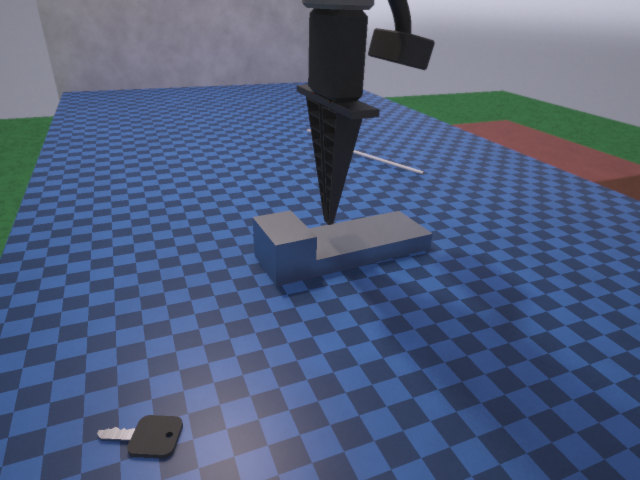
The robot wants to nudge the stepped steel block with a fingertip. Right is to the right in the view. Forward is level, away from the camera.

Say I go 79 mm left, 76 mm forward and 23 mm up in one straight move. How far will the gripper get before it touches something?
All the way
